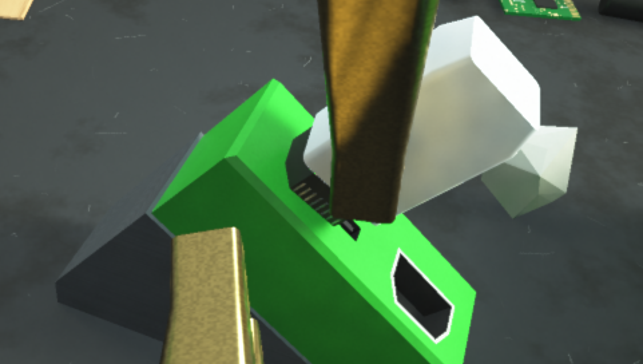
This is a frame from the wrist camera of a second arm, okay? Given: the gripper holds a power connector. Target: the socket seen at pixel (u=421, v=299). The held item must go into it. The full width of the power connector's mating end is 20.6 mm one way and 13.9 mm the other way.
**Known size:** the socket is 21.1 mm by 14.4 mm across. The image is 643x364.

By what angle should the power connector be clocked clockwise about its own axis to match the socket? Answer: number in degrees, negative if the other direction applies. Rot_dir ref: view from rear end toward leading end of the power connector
6.8
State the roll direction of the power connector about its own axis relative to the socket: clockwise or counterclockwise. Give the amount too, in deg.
6.8 deg counterclockwise
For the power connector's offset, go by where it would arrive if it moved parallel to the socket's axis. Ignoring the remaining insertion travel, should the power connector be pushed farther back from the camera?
Yes.
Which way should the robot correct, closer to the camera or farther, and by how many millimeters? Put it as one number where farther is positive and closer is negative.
+20.3 mm
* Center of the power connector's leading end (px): (317, 187)
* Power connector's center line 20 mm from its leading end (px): (387, 144)
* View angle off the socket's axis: 59.2 deg
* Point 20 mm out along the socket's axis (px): (496, 271)
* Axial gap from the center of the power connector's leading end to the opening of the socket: 1.6 mm
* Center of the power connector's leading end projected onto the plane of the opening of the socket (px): (312, 190)
